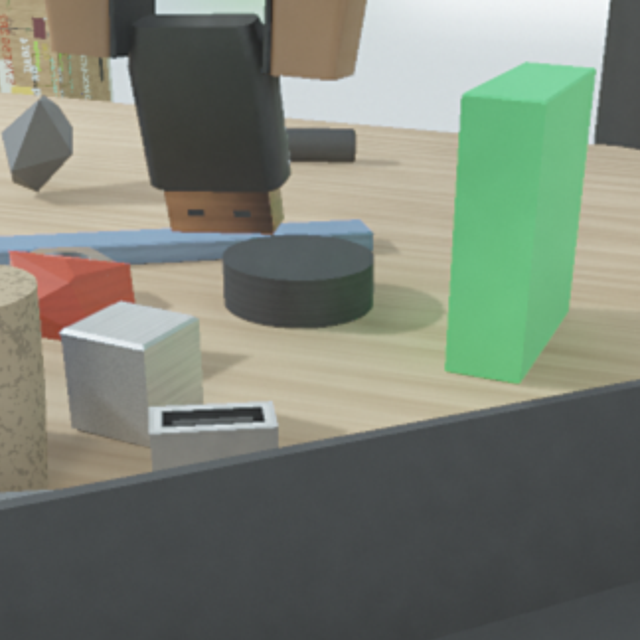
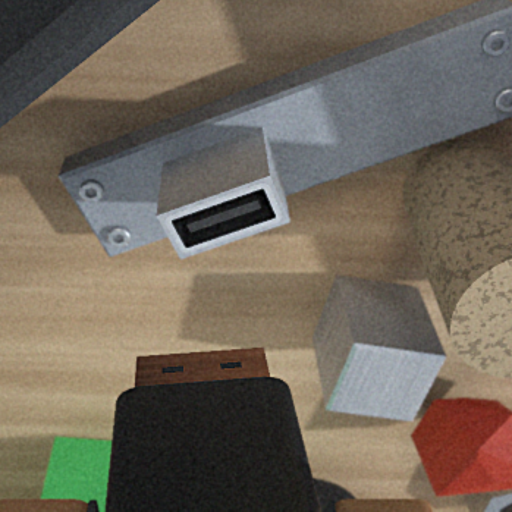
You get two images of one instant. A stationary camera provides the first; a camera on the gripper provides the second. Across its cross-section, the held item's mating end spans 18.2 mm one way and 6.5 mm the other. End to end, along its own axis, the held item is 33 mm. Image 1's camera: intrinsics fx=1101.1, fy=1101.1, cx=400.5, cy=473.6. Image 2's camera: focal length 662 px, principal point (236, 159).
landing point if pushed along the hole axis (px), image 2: (203, 225)
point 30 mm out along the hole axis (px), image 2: (227, 333)
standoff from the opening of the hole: 35.7 mm
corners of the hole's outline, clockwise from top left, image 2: (170, 220), (263, 187), (276, 217), (185, 248)

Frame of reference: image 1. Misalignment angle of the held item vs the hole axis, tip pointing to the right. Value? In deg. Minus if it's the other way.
+6
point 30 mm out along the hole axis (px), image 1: (205, 258)
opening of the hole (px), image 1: (212, 416)
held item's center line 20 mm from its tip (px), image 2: (209, 481)
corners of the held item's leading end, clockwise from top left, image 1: (183, 217), (284, 219), (274, 235), (171, 232)
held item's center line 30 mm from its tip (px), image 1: (199, 43)
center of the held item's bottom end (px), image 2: (201, 369)
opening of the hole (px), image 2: (223, 219)

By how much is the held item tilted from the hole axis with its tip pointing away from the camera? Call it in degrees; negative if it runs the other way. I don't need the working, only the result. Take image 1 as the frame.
+7

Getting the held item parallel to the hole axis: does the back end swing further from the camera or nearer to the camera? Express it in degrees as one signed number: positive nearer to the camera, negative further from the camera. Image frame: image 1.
-7
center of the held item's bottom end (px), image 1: (228, 226)

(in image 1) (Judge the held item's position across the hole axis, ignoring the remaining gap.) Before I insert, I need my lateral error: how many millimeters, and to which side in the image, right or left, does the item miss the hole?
4.1 mm, right
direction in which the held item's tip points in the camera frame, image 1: [0.05, 0.81, 0.59]

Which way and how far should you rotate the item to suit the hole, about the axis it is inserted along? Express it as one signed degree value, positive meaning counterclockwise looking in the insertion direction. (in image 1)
+21°

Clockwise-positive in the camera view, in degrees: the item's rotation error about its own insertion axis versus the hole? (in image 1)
21°
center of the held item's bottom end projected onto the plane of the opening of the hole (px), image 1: (235, 416)

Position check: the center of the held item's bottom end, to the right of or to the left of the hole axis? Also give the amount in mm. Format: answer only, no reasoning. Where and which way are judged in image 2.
left, 3.9 mm

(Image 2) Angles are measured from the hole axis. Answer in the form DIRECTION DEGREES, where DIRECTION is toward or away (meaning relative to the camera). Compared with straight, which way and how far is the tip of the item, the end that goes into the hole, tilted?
away 9

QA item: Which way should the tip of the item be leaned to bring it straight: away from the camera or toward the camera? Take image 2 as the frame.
The tip should be leaned 9° toward the camera.
